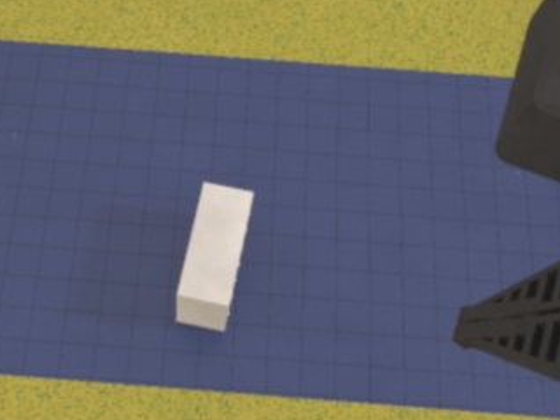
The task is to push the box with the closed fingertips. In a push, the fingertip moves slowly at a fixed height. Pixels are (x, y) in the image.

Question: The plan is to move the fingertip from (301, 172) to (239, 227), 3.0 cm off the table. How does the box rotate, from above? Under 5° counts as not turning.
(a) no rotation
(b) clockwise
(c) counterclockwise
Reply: c
